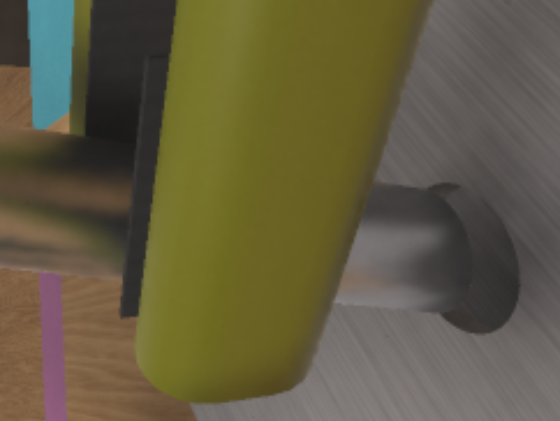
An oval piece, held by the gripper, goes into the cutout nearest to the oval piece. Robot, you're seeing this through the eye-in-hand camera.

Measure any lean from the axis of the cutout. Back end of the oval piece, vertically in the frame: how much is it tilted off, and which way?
5.9°, up
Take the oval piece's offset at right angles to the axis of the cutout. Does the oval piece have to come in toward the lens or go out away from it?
in
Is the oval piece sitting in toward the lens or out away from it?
out
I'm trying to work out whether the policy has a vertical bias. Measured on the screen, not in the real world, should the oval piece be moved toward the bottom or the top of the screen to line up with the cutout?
Bottom
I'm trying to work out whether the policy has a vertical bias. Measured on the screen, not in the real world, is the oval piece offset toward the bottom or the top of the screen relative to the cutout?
Top
